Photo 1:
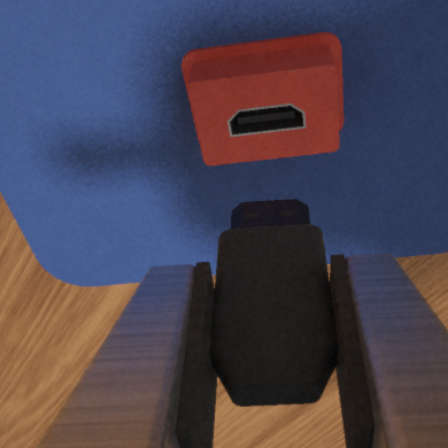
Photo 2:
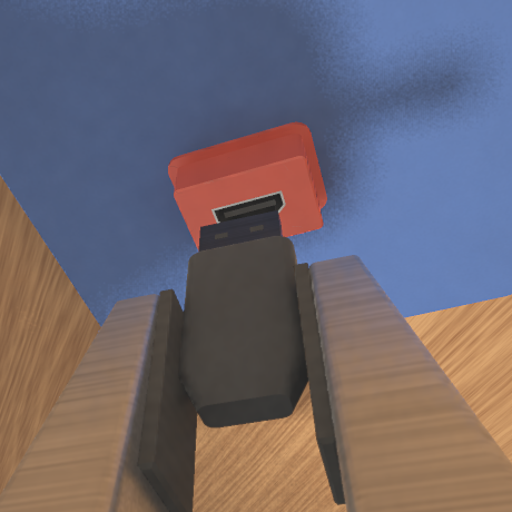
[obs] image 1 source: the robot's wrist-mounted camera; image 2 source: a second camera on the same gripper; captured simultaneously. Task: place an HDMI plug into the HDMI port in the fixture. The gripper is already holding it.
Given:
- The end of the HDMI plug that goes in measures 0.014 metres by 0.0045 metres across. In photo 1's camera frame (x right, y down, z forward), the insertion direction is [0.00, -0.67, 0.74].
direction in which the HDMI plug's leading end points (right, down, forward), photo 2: [0.01, -0.64, 0.77]
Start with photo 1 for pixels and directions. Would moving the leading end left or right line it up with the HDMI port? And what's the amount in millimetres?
left, 0.2 mm
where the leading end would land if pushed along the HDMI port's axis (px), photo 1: (268, 157)
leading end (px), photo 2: (241, 227)
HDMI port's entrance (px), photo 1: (266, 119)
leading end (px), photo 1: (269, 209)
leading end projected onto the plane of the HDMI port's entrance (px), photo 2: (240, 176)
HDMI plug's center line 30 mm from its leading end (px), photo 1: (273, 338)
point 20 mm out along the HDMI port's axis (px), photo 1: (267, 178)
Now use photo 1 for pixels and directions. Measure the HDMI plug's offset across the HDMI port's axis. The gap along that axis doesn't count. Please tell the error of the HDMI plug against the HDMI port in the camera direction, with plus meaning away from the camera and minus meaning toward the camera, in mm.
+8.6 mm
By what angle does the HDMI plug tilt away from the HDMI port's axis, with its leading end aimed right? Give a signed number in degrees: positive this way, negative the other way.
0
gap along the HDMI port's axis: 17.6 mm
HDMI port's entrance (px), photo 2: (249, 211)
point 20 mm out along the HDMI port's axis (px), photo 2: (252, 272)
